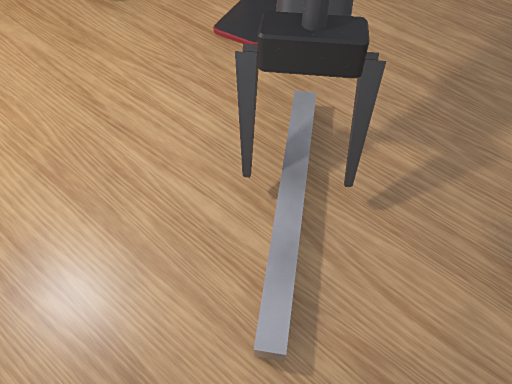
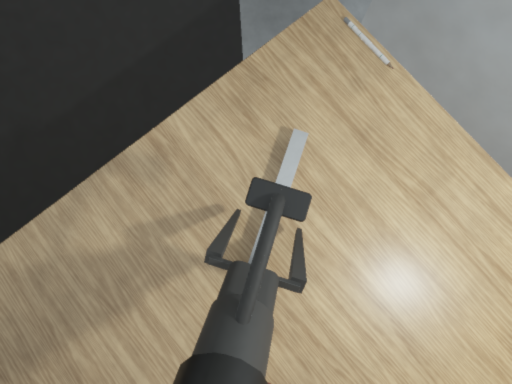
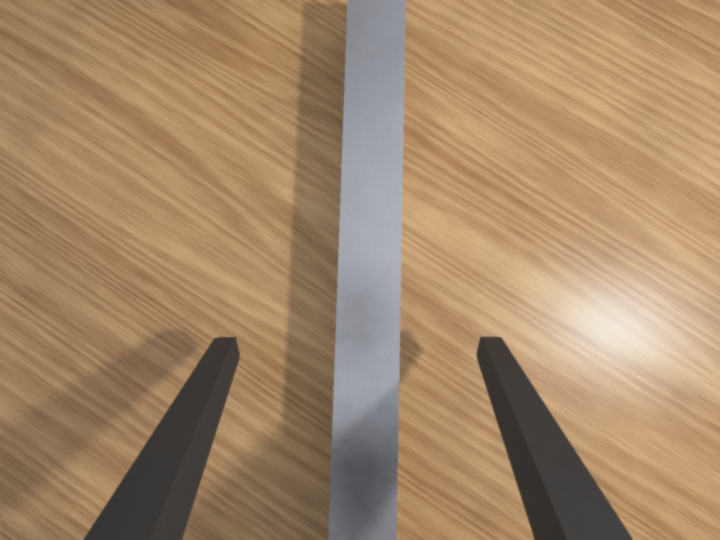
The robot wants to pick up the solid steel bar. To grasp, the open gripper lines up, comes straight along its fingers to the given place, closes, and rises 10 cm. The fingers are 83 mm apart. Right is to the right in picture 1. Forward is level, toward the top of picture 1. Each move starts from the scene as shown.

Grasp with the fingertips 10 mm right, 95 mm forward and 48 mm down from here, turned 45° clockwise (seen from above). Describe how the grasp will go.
A finger hits the table on the way in.

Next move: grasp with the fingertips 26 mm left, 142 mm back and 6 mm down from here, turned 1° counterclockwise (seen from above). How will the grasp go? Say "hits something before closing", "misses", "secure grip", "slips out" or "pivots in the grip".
pivots in the grip

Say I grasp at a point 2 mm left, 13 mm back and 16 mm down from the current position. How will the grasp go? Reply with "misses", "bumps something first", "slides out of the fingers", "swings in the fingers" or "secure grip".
secure grip

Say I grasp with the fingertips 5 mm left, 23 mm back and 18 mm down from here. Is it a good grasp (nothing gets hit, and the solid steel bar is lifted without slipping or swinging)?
Yes

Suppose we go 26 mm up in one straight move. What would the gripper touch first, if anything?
Nothing

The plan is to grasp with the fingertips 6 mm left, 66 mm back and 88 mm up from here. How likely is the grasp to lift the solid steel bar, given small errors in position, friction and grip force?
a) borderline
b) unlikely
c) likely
b
